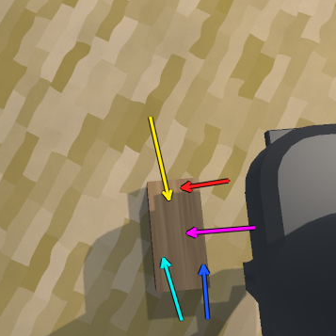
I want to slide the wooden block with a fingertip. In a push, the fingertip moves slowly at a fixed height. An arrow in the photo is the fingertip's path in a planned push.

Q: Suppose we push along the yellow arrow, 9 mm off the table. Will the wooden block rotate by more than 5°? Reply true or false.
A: false
